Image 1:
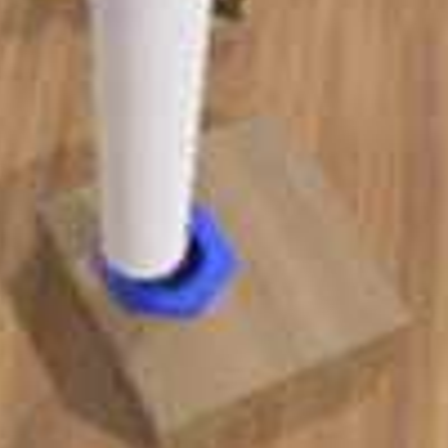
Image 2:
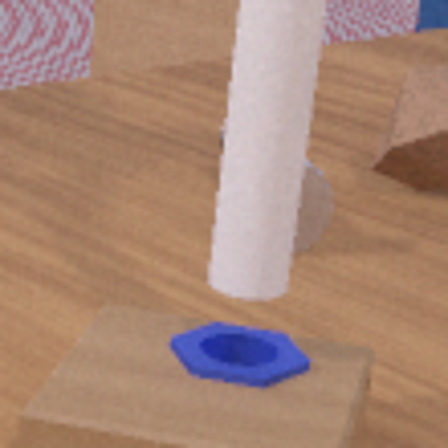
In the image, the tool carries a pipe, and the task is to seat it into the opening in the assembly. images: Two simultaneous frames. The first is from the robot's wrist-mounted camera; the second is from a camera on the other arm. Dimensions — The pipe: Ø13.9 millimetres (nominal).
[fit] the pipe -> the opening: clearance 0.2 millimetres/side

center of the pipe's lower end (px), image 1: (143, 242)
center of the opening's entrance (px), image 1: (166, 256)
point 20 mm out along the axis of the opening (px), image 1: (166, 204)
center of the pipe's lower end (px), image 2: (247, 283)
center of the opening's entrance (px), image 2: (239, 349)
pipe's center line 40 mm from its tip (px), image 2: (276, 60)
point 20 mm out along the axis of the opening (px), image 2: (252, 242)
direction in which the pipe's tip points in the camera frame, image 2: [-0.07, 0.88, 0.47]
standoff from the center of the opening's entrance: 10.8 mm
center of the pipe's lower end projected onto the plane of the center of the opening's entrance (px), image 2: (241, 339)
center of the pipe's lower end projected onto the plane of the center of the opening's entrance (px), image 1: (144, 269)
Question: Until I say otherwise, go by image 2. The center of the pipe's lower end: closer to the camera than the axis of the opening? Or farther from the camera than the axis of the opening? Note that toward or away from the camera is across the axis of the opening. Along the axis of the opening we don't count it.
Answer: farther
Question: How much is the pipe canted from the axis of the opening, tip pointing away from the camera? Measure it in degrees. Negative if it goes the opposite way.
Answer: 2
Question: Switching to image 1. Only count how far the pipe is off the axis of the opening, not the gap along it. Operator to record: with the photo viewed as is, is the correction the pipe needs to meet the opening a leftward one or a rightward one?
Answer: Rightward
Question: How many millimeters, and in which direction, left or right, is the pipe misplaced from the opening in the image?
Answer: 3.9 mm, left
